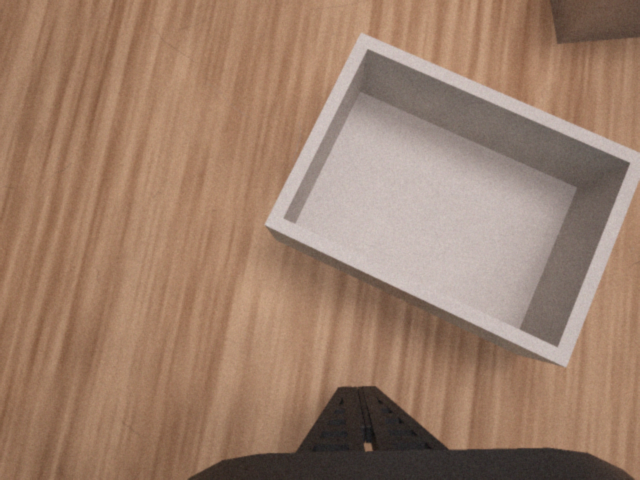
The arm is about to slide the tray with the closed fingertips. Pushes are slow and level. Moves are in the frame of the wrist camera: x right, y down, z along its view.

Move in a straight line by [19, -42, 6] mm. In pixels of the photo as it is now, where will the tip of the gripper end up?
[410, 263]

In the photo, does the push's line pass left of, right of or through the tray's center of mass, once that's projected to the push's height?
Through it

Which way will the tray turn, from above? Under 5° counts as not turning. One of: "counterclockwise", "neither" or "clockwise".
neither

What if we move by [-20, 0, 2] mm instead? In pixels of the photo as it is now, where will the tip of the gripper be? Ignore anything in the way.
[297, 391]
